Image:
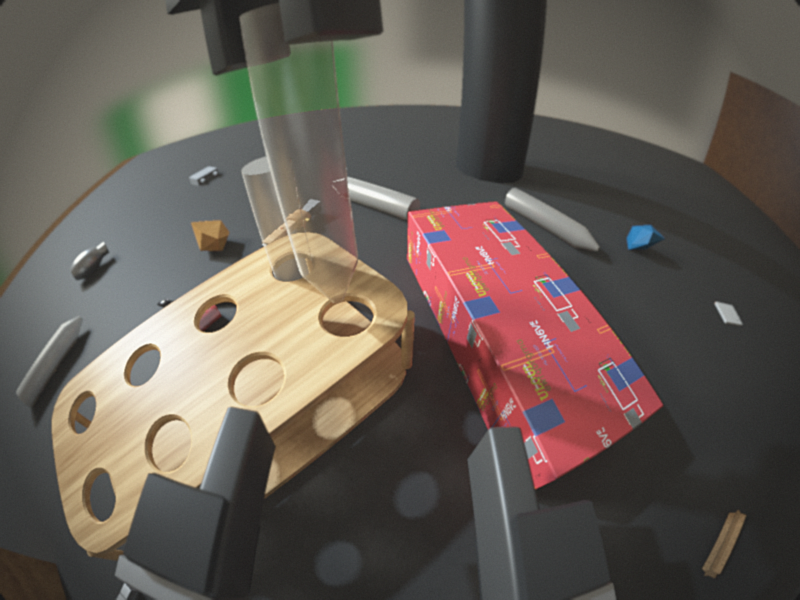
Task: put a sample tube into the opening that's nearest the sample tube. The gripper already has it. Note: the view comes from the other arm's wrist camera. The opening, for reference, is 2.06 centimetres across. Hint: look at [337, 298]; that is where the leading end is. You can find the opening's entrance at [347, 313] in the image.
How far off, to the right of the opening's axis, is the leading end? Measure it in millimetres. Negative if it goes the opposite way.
-2.4

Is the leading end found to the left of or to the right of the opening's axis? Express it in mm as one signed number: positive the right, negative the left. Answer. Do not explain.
-2.4

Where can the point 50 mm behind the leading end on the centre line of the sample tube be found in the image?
[308, 167]

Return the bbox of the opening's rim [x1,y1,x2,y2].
[320, 294, 373, 335]

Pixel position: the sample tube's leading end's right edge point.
[343, 296]

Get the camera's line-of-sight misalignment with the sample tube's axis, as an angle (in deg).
43.6°

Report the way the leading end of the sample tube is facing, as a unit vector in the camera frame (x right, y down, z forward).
[0.02, 0.66, 0.75]

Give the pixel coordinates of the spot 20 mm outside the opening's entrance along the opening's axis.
[339, 274]

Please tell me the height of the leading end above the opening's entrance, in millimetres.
9.1 mm

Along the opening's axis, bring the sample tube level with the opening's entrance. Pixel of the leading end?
[340, 314]
